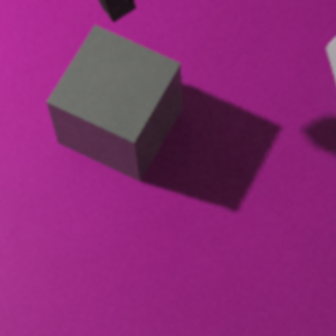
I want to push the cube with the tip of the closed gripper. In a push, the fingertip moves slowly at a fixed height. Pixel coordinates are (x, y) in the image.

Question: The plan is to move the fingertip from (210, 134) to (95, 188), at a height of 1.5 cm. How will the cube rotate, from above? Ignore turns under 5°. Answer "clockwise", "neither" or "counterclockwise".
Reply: clockwise

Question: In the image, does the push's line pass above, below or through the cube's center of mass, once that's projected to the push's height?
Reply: Below it

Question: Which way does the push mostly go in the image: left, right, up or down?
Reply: left
